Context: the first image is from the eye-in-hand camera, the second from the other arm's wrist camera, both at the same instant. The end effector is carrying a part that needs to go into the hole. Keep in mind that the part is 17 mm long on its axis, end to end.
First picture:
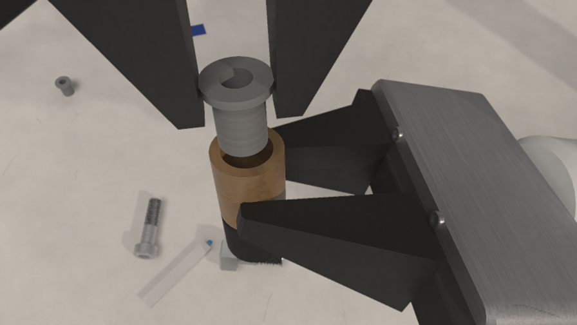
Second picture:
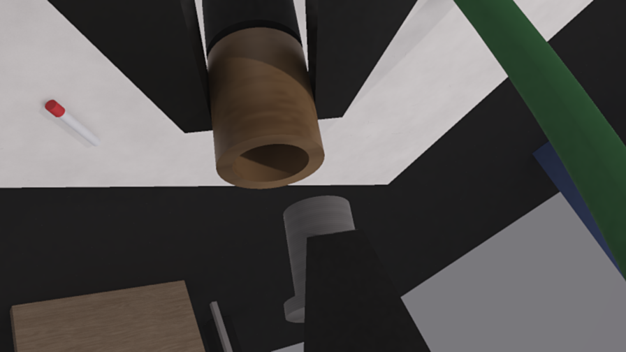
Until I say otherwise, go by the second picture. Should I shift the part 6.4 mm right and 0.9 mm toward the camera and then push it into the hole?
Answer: Not yet. That move goes the wrong way. Shift the part 6.4 mm left and 0.9 mm toward the camera. Then push it straight in.
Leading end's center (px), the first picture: [243, 138]
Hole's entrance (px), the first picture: [246, 148]
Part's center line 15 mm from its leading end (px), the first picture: [236, 85]
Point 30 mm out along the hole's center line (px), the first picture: [234, 45]
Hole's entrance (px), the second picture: [271, 164]
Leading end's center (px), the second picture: [316, 210]
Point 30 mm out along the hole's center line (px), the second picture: [296, 339]
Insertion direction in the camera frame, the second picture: [-0.17, -0.88, 0.45]
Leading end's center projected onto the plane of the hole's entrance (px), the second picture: [307, 160]
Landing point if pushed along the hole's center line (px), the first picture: [246, 167]

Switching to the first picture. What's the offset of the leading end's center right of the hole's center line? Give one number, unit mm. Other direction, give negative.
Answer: -0.6

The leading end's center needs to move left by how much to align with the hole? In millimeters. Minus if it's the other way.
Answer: -0.6
